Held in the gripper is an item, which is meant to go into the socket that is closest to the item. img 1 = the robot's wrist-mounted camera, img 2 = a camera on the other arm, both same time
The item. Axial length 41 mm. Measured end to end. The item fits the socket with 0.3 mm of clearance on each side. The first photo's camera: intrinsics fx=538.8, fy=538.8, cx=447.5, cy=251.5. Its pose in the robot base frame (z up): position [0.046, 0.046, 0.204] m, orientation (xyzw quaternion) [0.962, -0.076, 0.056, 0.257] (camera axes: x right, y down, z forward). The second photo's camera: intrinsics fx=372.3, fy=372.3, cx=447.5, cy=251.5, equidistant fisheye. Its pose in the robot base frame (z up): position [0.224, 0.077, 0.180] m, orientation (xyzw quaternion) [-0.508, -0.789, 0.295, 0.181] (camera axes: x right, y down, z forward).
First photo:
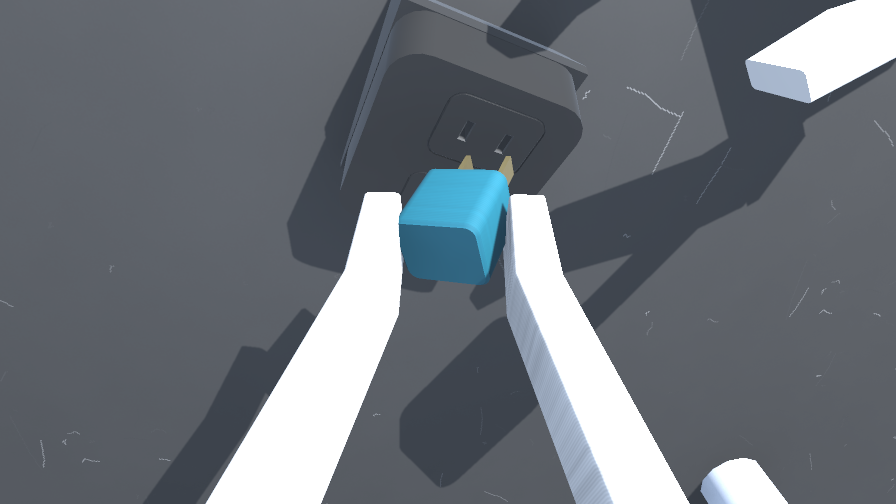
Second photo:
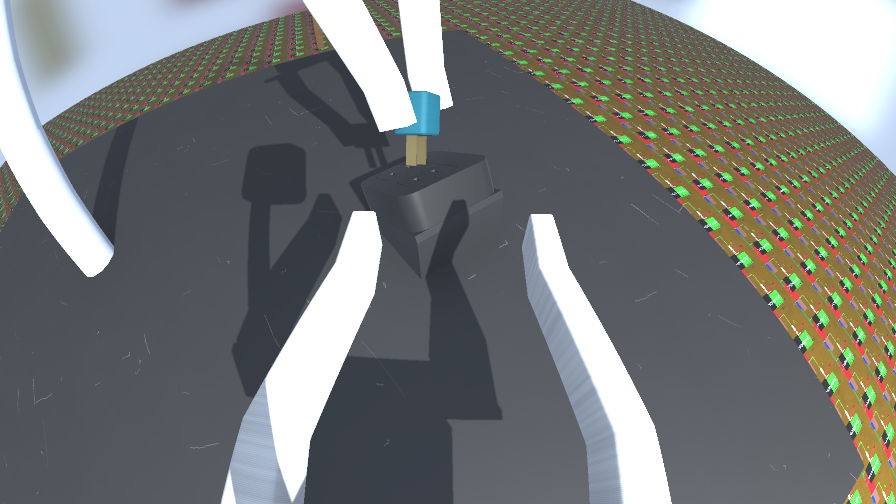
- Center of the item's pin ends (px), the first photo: (490, 164)
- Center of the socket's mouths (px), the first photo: (485, 137)
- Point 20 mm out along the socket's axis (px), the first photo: (486, 185)
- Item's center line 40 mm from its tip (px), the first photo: (442, 251)
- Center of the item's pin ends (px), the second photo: (416, 165)
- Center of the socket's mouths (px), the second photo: (426, 174)
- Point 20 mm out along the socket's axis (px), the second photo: (416, 142)
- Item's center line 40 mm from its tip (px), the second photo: (417, 96)
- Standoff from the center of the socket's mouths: 7.1 mm
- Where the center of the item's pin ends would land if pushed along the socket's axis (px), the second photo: (419, 176)
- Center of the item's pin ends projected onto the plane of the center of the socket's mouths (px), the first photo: (489, 148)

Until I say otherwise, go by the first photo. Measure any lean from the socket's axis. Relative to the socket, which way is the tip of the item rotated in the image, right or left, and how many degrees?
Right, 19 degrees

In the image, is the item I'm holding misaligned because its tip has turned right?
Yes

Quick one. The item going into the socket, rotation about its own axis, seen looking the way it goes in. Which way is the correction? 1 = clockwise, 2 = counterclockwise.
1

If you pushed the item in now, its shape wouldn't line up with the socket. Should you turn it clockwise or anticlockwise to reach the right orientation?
Turn it clockwise.

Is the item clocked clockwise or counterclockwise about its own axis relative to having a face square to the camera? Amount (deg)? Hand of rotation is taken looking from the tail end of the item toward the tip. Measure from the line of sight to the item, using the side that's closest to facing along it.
Counterclockwise, 34°

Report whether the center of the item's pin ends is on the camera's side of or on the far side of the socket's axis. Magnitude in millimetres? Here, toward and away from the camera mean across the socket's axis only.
Far side, 4.3 mm

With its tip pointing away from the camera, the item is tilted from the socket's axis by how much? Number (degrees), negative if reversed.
+10

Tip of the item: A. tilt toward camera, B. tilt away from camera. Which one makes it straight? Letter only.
A

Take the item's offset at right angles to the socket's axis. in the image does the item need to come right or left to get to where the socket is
left

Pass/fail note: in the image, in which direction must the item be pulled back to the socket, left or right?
Left

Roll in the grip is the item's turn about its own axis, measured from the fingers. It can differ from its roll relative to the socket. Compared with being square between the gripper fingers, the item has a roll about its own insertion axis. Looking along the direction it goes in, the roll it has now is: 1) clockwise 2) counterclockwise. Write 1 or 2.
2

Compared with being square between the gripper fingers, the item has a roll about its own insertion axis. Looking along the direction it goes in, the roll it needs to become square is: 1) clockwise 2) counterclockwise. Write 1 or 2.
1

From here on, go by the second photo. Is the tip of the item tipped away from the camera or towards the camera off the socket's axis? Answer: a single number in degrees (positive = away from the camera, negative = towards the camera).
-10
